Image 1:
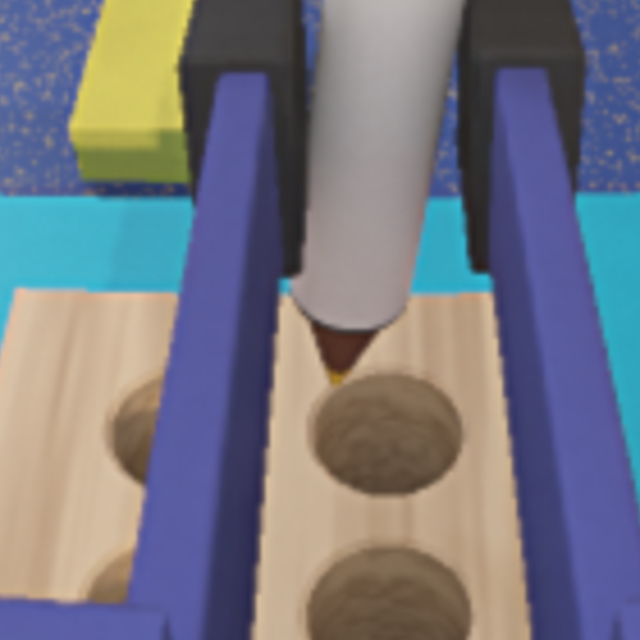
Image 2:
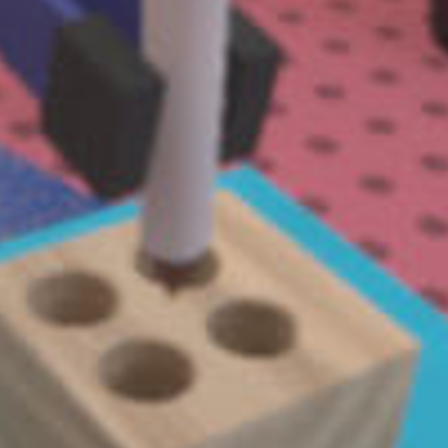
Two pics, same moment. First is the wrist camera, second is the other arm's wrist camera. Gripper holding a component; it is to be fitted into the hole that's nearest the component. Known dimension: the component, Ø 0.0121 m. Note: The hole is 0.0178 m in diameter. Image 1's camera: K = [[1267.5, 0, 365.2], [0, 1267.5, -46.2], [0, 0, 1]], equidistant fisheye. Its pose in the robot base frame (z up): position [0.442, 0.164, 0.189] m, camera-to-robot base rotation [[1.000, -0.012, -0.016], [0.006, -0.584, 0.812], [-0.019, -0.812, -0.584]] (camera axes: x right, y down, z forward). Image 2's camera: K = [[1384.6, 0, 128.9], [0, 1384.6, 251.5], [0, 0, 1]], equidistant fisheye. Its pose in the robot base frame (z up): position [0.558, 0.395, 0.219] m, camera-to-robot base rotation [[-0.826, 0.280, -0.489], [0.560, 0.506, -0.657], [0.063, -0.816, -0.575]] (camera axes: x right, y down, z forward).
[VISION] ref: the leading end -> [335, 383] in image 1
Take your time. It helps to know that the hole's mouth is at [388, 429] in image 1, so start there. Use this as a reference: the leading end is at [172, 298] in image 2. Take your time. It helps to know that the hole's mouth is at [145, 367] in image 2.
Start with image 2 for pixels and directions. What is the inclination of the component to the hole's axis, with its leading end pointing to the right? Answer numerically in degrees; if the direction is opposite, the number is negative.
2
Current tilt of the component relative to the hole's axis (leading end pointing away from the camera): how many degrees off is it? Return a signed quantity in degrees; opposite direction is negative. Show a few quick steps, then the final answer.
Leading end at [172, 298]
50 mm back along its center line: [182, 69]
If it were straight, that would be at [198, 41]
The difference has a component of 24.3 px nearer to the camera
At about 2.94 px/mm, that's 24.3 / 2.94 = 8.3 mm
Its top leans asin(8.3 / 50) = 10° that way, so its leading end points further from the camera
=> 10
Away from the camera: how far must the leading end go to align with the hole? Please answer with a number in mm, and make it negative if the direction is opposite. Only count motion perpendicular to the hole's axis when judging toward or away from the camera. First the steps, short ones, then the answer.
Image 2: leading end at [172, 298], hole at [145, 367]
Image 1: leading end at [335, 383], hole at [388, 429]
Let g be the gap along the axis, d the offset away from image 2's camera, and s the offset to the right in image 2
s ≈ 3.5 mm
In image 2 it looks 12.4 mm out along the axis: 0.77 g + 0.64 d - 0.01 s = 12.4
In image 1 it looks 5.2 mm out along the axis: 0.54 g - 0.66 d + 0.53 s = 5.2
Solving: g = 12.1 mm, d = 4.8 mm
=> -4.8
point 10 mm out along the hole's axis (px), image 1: [387, 381]
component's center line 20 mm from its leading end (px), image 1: [355, 252]
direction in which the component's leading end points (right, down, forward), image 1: [-0.12, 0.86, 0.49]
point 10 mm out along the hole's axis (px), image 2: [149, 323]
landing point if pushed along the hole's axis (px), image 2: [166, 352]
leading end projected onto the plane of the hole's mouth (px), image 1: [338, 441]
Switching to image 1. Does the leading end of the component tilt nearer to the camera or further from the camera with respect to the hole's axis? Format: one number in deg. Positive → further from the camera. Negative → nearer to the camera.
-6
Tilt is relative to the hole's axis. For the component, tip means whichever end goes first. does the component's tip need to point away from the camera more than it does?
yes
